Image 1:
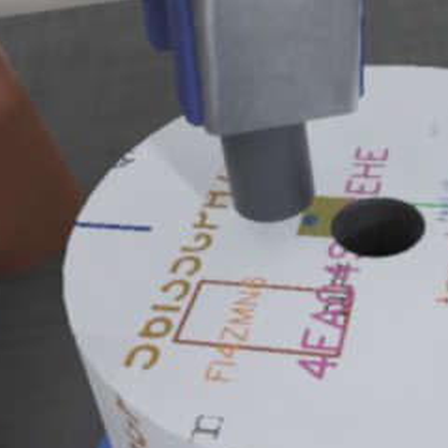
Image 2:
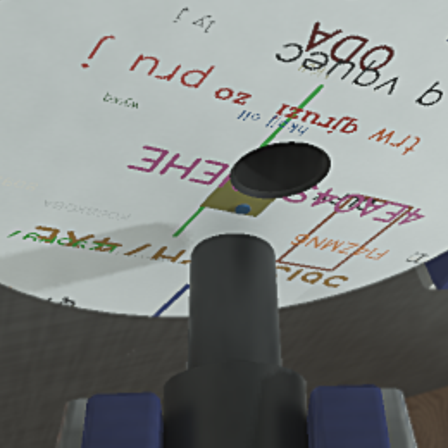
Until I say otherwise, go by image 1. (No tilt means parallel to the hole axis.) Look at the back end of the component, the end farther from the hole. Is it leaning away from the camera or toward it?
Away

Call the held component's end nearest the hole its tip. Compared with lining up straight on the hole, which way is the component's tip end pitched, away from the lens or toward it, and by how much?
Toward the lens, 5°

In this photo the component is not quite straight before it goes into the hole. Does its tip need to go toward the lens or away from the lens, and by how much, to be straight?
Away from the lens, 5°

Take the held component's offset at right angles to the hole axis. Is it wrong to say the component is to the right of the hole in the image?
Yes

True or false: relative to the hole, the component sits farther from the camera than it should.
True

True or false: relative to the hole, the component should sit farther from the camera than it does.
False
